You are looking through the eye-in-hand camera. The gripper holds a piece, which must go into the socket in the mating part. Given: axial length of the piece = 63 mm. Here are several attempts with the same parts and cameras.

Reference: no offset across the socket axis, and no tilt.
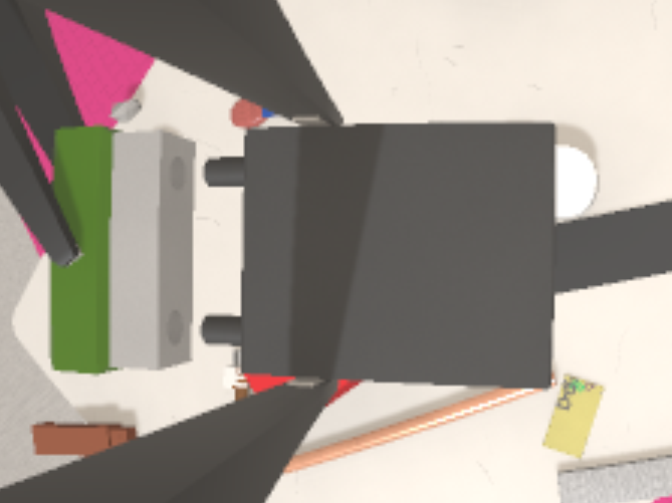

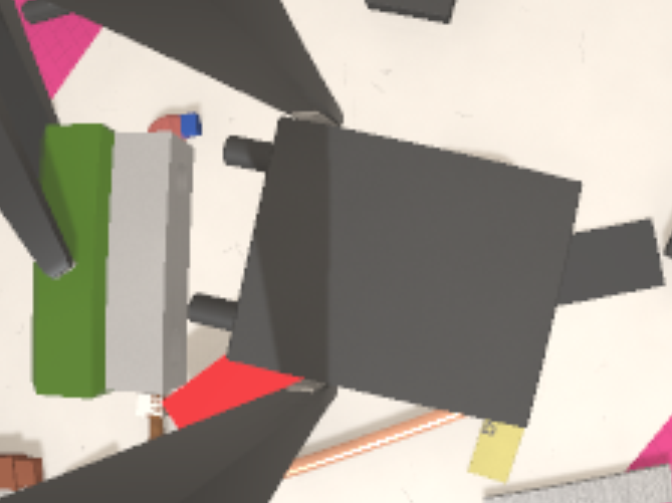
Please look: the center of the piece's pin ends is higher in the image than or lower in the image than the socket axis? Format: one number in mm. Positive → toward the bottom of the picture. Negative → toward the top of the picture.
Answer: -6.5
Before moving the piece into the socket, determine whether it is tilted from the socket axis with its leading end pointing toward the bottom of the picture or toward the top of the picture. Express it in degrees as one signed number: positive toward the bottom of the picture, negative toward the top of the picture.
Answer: -11
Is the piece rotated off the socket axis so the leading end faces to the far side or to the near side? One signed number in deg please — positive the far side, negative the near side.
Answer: +1
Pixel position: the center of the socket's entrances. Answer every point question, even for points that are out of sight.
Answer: (177, 263)
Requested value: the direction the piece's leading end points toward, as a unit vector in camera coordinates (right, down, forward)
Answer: [-0.97, -0.22, 0.08]
